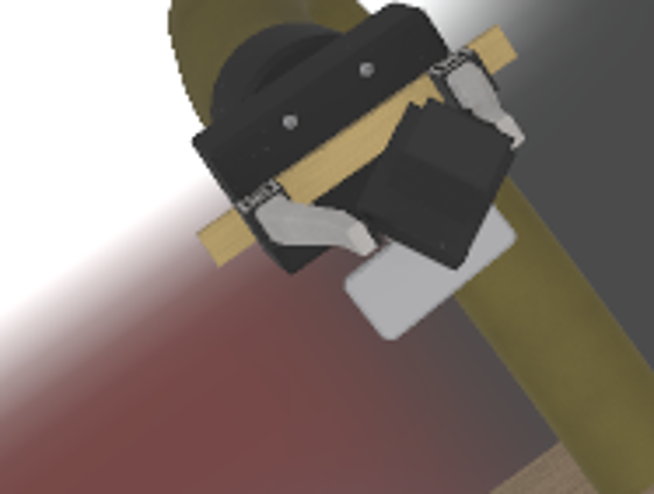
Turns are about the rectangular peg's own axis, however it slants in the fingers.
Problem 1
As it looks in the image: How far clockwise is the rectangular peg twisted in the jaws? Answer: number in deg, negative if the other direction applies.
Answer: -28
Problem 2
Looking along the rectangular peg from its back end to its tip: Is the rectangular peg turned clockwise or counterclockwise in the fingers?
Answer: Clockwise
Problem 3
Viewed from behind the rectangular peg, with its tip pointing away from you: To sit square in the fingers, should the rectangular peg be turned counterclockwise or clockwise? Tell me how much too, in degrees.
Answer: Counterclockwise, 28 degrees
